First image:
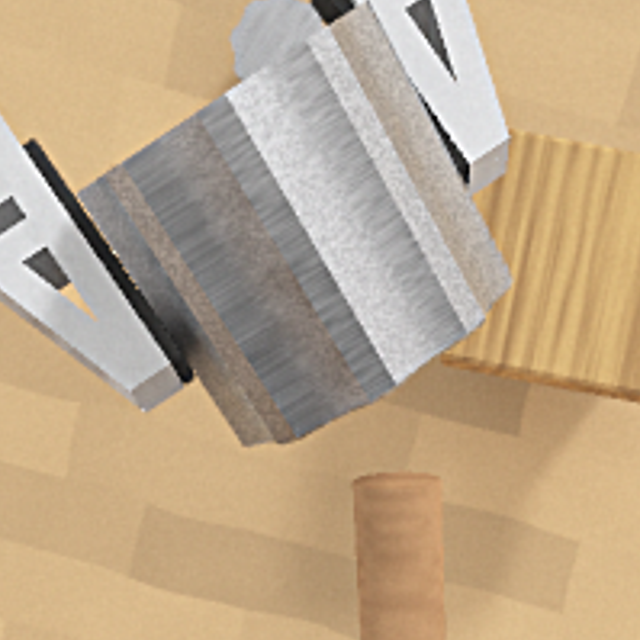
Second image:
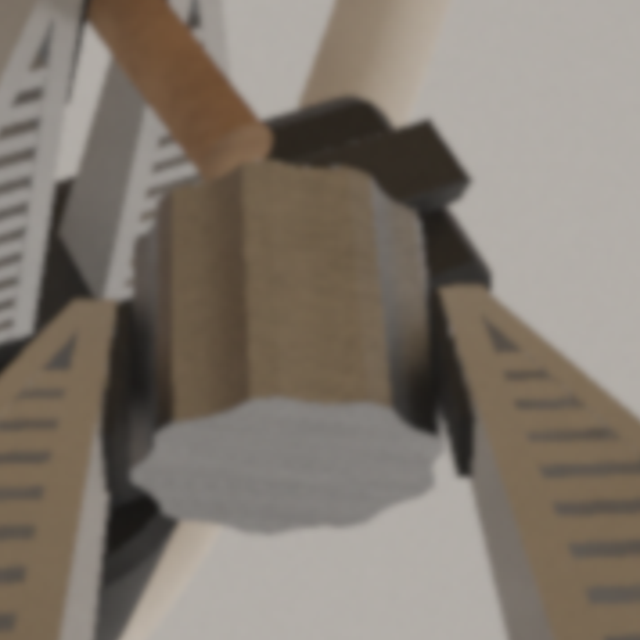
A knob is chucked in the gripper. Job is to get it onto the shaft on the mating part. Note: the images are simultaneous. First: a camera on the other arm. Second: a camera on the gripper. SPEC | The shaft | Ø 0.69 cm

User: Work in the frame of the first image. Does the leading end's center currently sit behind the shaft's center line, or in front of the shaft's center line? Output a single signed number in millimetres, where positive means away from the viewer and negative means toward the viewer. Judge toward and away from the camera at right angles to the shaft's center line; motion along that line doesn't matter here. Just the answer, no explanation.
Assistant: -1

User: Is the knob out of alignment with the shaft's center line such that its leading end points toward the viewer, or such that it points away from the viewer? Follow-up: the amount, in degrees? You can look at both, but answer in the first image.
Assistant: away, 8°

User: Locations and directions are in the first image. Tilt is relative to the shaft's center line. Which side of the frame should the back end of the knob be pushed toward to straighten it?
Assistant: Right
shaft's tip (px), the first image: (396, 480)
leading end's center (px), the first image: (375, 361)
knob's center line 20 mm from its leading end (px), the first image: (224, 105)
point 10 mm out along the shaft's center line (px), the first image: (392, 347)
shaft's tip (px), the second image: (236, 155)
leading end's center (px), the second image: (278, 245)
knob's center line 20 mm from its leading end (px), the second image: (289, 466)
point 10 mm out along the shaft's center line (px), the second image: (299, 238)
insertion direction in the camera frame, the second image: [-0.54, -0.73, 0.42]
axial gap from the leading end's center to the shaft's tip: 9 mm
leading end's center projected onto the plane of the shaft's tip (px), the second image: (221, 169)
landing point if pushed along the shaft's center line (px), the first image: (380, 483)

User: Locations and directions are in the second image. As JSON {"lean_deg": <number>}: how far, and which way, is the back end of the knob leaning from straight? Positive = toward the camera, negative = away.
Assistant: {"lean_deg": 11}

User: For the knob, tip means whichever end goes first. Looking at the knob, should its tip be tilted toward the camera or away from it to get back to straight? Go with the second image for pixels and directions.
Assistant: toward

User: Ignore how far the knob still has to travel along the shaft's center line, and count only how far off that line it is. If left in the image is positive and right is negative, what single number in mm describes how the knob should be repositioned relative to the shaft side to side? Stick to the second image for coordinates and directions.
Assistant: -2 mm

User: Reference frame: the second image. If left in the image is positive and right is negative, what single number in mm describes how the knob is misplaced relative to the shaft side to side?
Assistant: +2 mm
